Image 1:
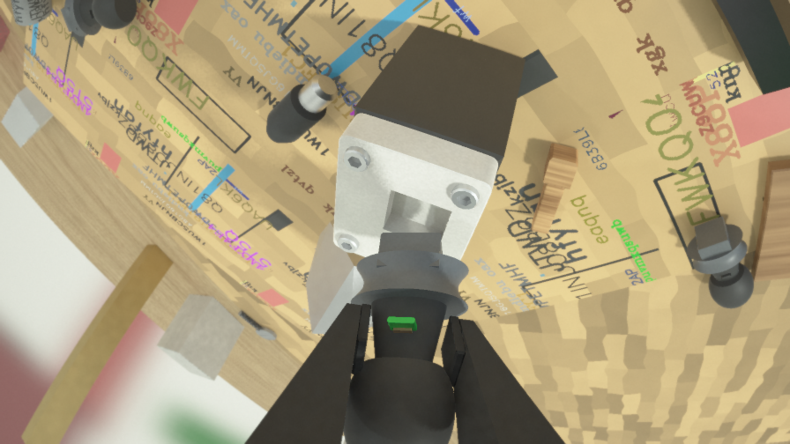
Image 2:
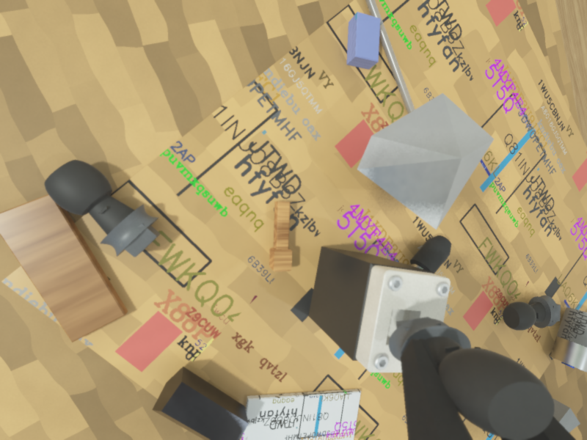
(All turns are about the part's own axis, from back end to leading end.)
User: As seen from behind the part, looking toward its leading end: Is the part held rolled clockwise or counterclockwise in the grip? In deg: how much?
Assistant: 16° counterclockwise
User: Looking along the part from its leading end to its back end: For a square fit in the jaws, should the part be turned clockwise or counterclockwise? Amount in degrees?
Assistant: 16° counterclockwise
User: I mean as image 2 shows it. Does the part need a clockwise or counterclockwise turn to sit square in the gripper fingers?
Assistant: Clockwise
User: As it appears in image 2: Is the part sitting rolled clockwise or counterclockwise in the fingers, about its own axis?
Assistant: Counterclockwise
